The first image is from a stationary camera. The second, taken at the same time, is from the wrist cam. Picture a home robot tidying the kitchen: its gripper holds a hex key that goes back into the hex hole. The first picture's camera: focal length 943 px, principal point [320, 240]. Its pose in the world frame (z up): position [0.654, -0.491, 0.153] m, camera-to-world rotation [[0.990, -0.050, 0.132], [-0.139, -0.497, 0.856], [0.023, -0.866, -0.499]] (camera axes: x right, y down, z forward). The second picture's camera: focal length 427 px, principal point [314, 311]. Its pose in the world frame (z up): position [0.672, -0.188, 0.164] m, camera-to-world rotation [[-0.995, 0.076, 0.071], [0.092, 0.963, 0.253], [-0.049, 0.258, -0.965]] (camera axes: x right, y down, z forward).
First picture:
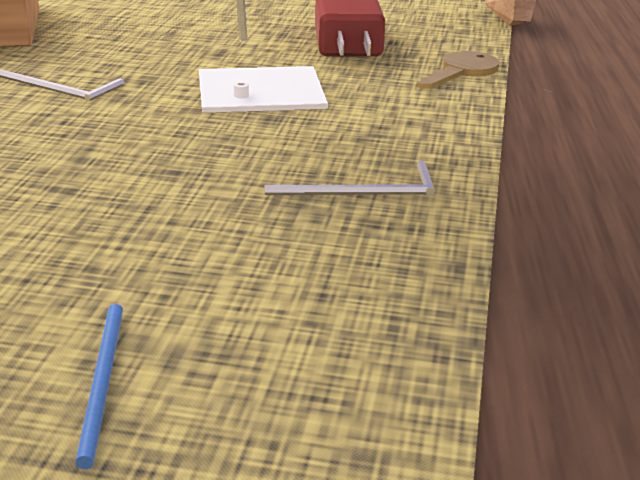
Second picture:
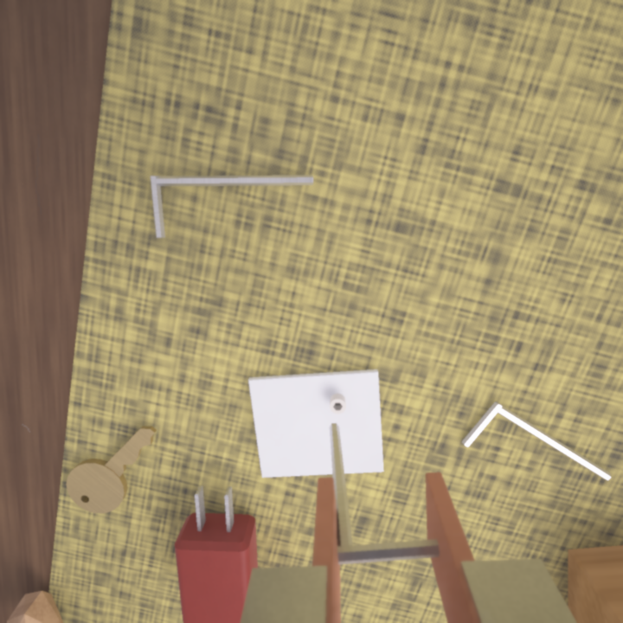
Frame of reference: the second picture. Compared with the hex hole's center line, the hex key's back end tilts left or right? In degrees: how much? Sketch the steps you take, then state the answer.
Tip at [334, 426]
50 mm back along its center line: [343, 526]
If it were straight, that would be at [333, 533]
The difference has a component of 9.9 px right
At about 4.15 px/mm, that's 9.9 / 4.15 = 2.4 mm
Its back end leans asin(2.4 / 50) = 3° that way, so its tip points left
Answer: 3° right

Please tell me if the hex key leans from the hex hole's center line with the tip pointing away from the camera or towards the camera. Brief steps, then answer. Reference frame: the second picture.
Tip at [334, 426]
50 mm back along its center line: [343, 526]
If it were straight, that would be at [333, 533]
The difference has a component of 7.2 px towards the camera
At about 3.45 px/mm, that's 7.2 / 3.45 = 2.1 mm
Its back end leans asin(2.1 / 50) = 2° that way, so its tip points away from the camera
Answer: Away

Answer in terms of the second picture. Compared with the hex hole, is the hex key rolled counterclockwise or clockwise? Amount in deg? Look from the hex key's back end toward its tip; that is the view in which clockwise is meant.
Can't tell exactly from this view: somewhere between 11° clockwise and 19° counterclockwise. I'd look again from closer, or from another side.

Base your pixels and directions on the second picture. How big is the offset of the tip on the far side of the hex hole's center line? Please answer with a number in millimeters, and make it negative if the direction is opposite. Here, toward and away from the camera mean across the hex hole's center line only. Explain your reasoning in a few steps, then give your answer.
The second picture: tip at [334, 426], hex hole at [337, 406]
The first picture: tip at [243, 40], hex hole at [241, 84]
Let g be the gap along the axis, d the offset away from the second picture's camera, and s the offset to the right in the second picture
s ≈ -1.4 mm
In the second picture it looks 7.0 mm out along the axis: 0.46 g + 0.89 d + 0.01 s = 7.0
In the first picture it looks 18.0 mm out along the axis: 0.94 g + 0.35 d + 0.01 s = 18.0
Solving: g = 20.1 mm, d = -2.5 mm
Answer: -2.5

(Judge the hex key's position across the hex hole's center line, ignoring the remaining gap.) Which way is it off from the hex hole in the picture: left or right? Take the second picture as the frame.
Left

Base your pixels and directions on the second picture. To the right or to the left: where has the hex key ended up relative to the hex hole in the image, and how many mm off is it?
To the left, 1.4 mm
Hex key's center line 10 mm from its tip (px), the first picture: [241, 17]
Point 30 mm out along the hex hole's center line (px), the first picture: [239, 15]
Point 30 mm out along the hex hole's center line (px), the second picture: [338, 449]
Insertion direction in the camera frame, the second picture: [0.05, -0.26, 0.96]
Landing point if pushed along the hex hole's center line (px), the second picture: [334, 400]
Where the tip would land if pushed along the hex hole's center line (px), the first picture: [244, 86]

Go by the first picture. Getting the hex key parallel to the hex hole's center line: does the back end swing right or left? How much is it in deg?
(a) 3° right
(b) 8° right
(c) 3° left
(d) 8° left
a
